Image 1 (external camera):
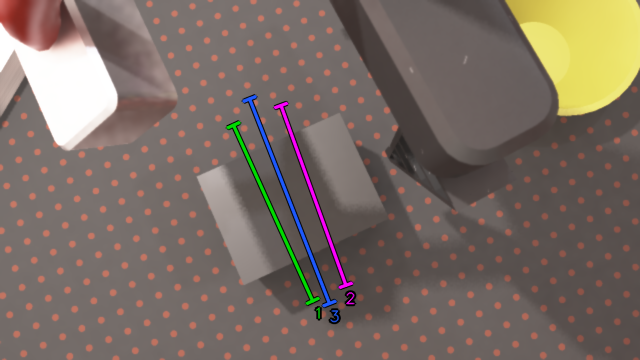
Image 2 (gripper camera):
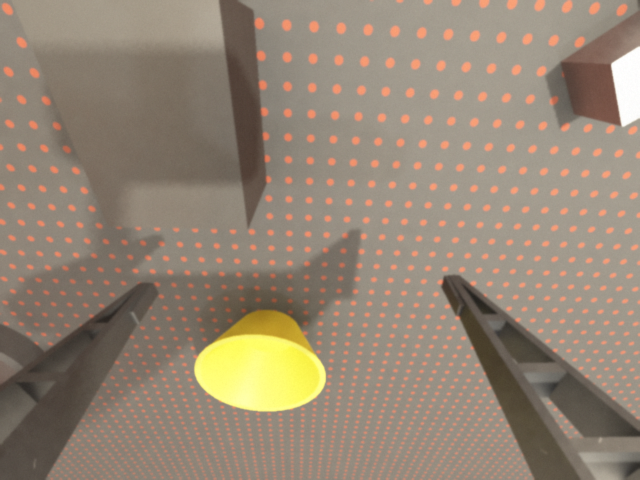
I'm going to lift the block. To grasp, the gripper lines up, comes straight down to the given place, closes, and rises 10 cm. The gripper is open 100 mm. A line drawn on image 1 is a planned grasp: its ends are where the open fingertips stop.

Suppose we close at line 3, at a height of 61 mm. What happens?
The fingers miss it, and close on air.
